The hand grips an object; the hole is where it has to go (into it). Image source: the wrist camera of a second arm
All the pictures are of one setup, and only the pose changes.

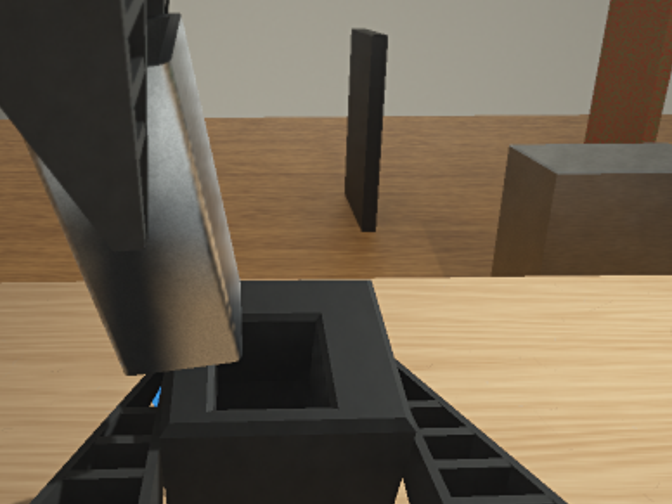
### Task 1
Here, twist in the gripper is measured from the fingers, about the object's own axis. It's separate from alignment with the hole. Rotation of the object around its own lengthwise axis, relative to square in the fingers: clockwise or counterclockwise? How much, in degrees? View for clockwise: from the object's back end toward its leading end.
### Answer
0°
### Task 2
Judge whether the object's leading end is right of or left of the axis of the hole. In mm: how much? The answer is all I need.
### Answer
15.1 mm left
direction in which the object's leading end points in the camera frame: [0.14, 0.82, 0.56]
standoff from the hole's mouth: 8.9 mm

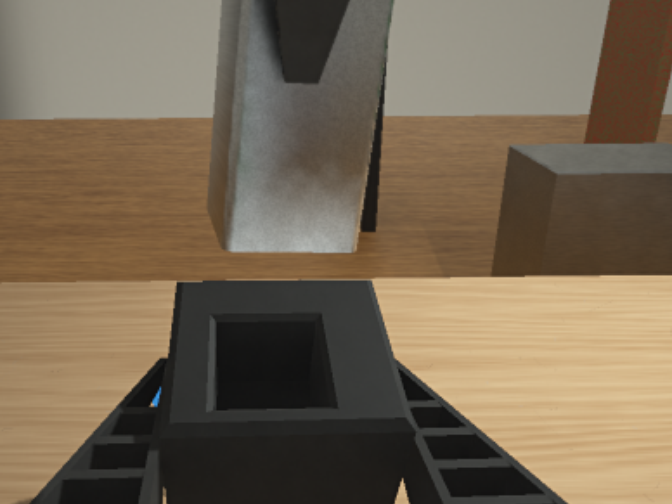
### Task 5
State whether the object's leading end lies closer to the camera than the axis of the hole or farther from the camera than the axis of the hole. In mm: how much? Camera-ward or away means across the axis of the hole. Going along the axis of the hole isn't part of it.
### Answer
0.1 mm closer
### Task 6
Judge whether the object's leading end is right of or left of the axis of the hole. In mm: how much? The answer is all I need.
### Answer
0.0 mm
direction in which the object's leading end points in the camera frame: [-0.10, 0.95, 0.28]
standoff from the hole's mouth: 30.8 mm
